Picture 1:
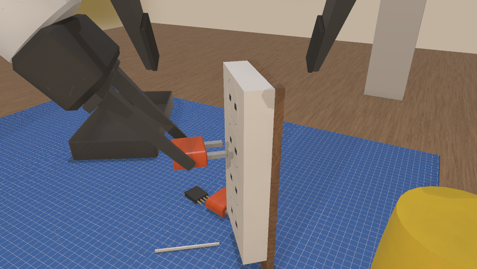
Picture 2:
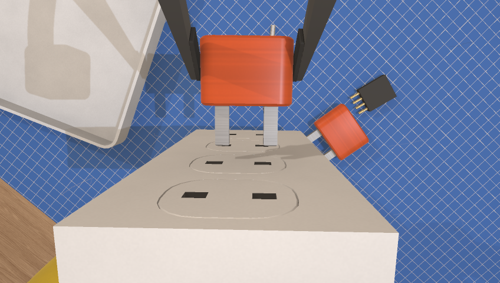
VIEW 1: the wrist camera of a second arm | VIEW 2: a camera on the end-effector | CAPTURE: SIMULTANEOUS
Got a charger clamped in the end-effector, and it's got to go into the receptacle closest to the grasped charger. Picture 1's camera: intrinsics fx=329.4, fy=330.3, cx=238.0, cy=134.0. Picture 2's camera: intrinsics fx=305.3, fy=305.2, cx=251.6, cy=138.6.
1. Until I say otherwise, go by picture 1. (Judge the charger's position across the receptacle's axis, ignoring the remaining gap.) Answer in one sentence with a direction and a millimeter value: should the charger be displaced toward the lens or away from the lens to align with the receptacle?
It should be displaced 4.9 mm toward the lens.

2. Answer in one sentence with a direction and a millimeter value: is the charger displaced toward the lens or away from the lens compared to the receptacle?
It is displaced 4.9 mm away from the lens.

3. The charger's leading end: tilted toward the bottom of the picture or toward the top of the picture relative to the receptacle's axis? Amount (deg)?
0°
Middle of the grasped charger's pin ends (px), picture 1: (224, 148)
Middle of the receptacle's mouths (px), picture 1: (233, 145)
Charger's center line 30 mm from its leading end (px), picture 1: (192, 152)
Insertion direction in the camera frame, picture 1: [0.98, -0.10, 0.19]
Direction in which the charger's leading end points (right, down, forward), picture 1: [0.98, -0.10, 0.19]
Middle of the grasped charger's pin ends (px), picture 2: (246, 145)
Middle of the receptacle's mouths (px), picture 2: (238, 162)
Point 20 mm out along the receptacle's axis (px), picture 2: (238, 119)
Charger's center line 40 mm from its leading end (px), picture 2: (246, 56)
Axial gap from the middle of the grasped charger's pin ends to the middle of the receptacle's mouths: 7.4 mm
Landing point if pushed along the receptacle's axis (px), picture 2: (246, 160)
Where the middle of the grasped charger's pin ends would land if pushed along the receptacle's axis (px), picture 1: (232, 147)

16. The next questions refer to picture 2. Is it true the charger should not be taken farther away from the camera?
Yes
